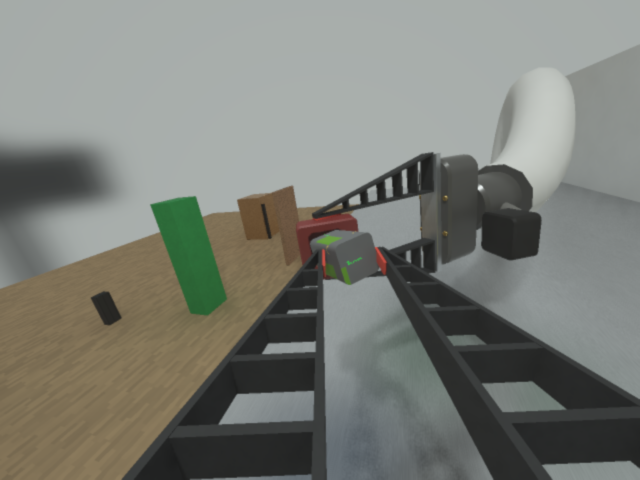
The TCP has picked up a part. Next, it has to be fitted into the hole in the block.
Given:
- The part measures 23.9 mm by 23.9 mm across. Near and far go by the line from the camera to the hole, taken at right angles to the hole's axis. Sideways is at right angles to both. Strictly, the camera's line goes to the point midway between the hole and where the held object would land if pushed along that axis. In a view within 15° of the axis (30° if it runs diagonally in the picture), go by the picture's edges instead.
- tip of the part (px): [329, 250]
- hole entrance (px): [327, 247]
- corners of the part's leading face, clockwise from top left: [308, 241], [339, 228], [348, 259], [319, 273]
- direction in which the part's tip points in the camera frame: [-0.41, -0.08, 0.91]
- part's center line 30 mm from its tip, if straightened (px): [336, 266]
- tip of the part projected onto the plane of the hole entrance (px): [327, 245]
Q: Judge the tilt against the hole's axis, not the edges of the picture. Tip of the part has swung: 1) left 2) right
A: 1
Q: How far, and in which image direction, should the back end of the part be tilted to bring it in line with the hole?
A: 20° to the left
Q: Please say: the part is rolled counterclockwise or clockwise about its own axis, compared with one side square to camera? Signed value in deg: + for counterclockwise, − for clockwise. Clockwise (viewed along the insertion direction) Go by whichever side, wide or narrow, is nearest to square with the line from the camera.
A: 36
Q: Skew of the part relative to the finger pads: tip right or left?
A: left
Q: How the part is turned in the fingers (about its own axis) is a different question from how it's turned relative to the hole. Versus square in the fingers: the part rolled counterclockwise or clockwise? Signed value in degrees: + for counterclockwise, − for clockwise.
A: 17
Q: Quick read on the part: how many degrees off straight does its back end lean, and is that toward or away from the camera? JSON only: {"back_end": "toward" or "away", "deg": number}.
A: {"back_end": "toward", "deg": 2}
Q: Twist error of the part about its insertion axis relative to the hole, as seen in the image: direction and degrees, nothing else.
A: counterclockwise 8°
